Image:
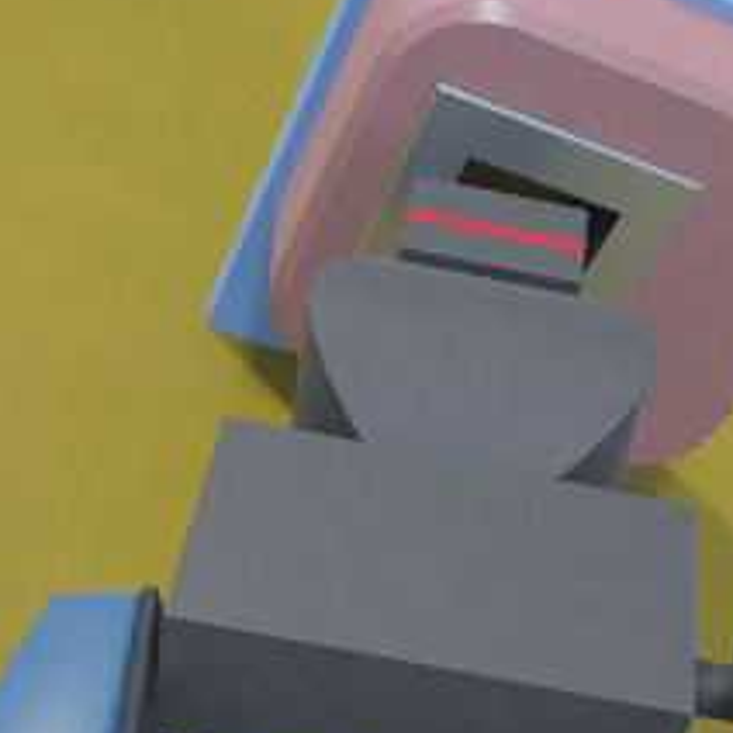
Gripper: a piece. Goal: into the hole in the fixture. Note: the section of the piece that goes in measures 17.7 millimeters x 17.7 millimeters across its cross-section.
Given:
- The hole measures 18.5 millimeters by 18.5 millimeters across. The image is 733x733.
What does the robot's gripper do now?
Swing the piece's back end 6° right and 4° away from the camera, pivoting on its tip. Turn it 15° clockwise, as seen from its back end. Shift the piece 3 mm right and 6 mm away from the camera. Then slide it straight in.
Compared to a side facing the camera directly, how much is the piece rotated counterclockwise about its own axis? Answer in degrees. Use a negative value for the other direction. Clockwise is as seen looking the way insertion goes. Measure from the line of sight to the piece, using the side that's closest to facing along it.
-3
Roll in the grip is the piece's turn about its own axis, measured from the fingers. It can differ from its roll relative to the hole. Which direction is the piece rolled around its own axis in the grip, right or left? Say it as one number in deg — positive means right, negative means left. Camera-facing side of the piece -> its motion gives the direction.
9
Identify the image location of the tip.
(487, 260)
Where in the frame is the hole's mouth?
(509, 248)
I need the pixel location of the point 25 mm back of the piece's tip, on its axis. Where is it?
(463, 412)
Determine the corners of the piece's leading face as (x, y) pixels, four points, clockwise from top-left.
(420, 176), (582, 209), (549, 338), (397, 308)
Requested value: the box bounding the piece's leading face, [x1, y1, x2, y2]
[397, 176, 582, 338]
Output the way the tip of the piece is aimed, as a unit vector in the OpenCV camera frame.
[0.10, -0.70, 0.71]
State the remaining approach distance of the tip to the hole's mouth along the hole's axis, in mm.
10 mm
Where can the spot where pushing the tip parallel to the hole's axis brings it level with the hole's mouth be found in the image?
(484, 206)
